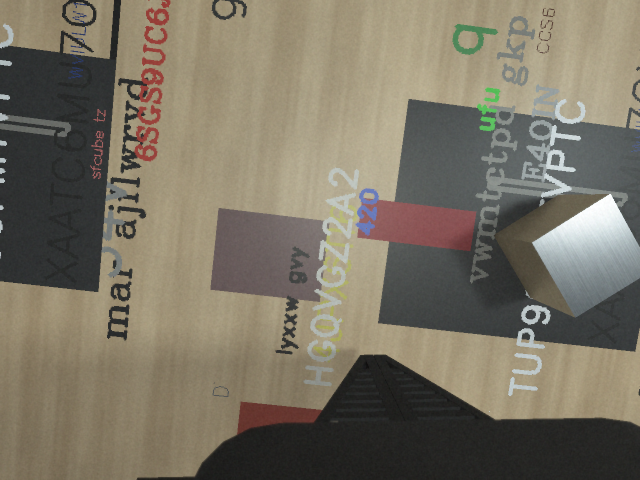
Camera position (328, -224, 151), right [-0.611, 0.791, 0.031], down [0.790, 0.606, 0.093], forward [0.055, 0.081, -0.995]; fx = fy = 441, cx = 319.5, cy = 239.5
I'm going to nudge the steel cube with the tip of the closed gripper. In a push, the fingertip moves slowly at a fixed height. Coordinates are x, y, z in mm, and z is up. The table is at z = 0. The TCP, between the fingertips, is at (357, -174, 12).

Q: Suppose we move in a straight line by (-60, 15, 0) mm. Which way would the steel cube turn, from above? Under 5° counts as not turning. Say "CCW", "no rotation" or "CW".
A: CW

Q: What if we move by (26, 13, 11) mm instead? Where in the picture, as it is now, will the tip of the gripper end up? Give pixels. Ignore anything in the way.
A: (360, 467)

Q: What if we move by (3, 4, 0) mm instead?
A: (376, 377)

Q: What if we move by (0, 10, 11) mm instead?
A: (404, 397)

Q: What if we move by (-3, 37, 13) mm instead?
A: (481, 441)
